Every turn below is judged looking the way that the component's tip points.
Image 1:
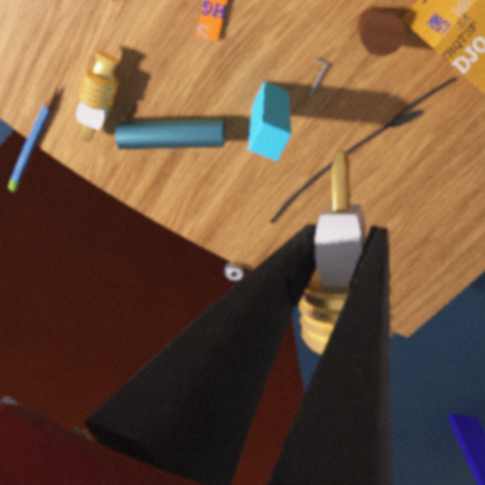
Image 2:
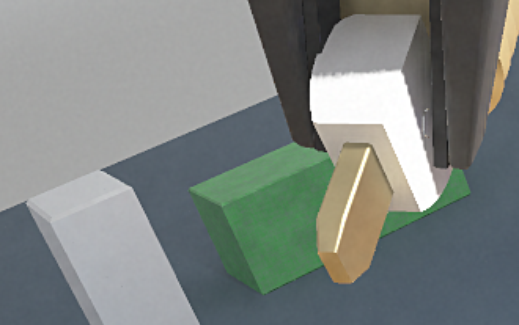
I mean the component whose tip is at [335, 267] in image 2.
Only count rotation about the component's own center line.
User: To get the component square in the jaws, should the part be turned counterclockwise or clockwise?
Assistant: Counterclockwise
